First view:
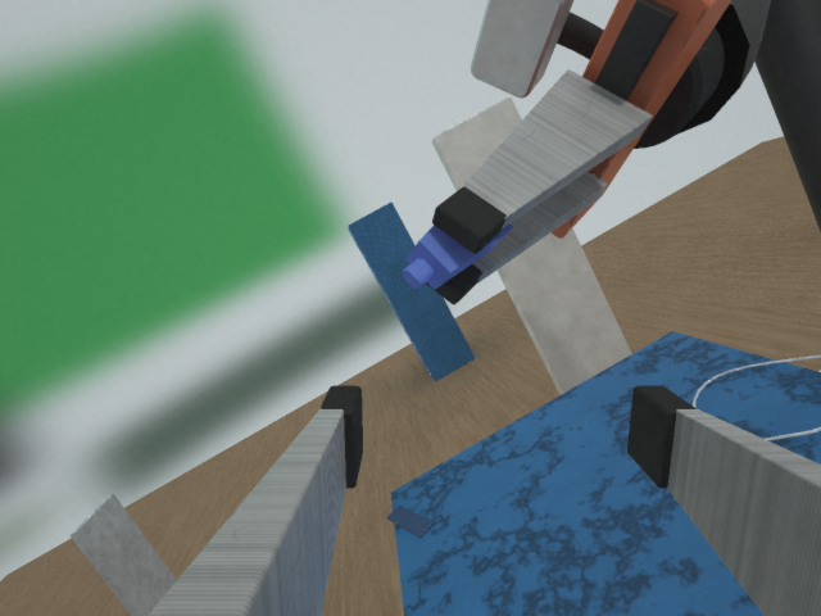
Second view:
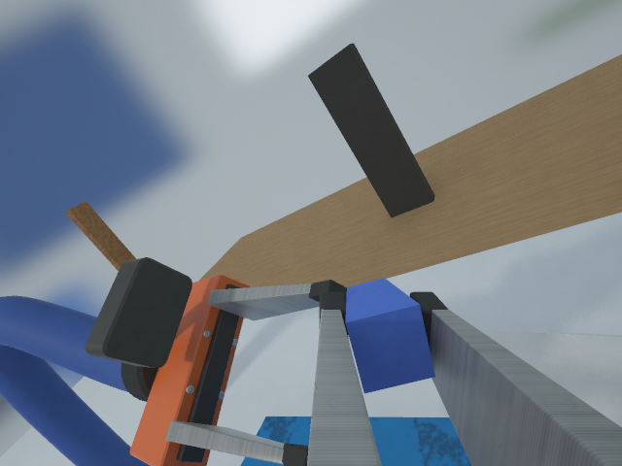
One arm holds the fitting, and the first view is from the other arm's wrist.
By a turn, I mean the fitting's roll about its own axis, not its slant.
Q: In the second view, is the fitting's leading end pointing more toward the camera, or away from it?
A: Away
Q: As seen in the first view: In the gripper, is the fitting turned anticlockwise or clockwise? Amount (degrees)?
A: Clockwise, 15°
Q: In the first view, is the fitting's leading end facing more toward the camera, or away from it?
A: Toward
